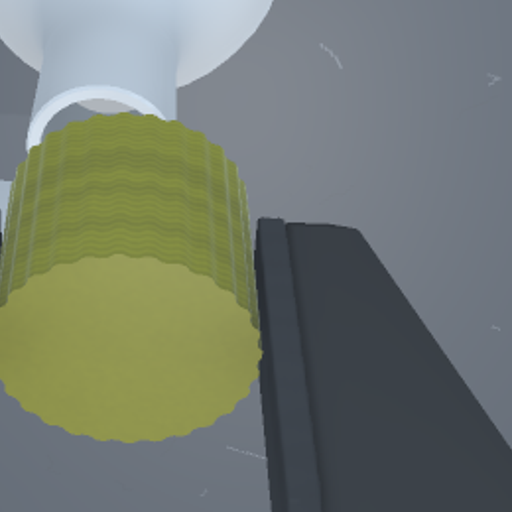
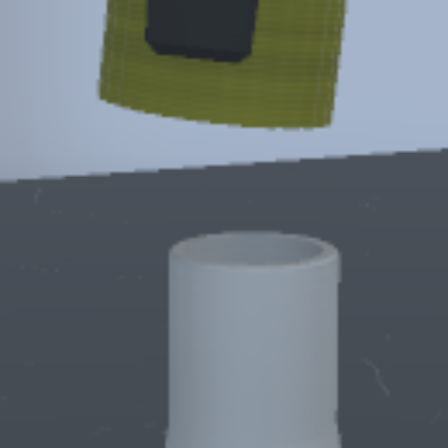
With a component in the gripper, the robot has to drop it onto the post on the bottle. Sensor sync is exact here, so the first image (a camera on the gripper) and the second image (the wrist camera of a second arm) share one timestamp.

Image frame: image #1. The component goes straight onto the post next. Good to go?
Not yet. Swing the component's tail end 6° to the near side, pivoting on its leading end. Move the component 2.9 mm left and 3.7 mm to the far side. Then push it straight on.

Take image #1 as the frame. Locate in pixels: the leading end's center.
(128, 204)

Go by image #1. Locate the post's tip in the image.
(100, 151)

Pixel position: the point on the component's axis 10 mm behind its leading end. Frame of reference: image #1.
(125, 301)

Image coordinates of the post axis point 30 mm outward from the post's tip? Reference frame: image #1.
(73, 411)

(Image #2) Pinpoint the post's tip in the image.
(254, 249)

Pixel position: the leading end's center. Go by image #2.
(214, 108)

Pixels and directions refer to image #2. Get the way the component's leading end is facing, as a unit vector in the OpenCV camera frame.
[-0.12, 0.98, 0.14]

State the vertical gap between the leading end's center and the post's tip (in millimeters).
11.8 mm

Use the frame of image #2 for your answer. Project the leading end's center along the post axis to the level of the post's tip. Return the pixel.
(214, 241)

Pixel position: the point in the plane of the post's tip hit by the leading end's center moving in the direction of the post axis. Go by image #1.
(133, 122)

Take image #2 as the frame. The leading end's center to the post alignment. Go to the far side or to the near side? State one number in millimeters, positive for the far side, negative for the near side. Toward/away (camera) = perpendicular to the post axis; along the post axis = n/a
-3.2
